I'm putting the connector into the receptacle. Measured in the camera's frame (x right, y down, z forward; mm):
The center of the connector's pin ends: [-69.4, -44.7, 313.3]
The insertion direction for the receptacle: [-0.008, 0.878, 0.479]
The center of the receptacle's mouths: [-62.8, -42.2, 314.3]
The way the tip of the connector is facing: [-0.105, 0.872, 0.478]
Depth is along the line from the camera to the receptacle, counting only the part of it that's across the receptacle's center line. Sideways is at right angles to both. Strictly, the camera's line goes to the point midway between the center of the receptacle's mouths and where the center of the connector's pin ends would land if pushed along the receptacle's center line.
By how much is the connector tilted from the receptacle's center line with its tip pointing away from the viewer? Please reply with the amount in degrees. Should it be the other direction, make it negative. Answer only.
+1
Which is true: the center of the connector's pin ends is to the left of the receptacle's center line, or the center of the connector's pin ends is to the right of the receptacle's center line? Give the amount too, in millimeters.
6 mm left
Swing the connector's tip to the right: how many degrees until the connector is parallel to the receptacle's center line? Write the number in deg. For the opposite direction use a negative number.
+5
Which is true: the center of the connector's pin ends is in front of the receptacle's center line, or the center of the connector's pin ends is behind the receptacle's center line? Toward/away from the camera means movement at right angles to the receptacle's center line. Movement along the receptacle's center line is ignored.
Behind
